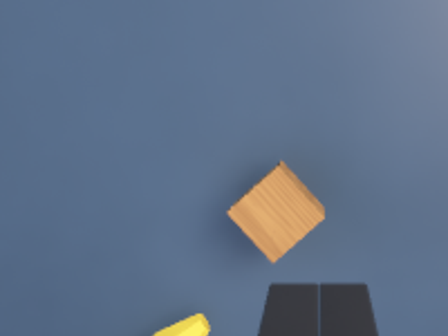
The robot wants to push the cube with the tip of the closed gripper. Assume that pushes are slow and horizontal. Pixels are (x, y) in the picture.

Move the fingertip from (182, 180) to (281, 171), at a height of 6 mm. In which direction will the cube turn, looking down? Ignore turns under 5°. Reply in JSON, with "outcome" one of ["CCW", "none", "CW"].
{"outcome": "CW"}

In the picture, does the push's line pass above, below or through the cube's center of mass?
Above it

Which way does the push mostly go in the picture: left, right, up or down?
right
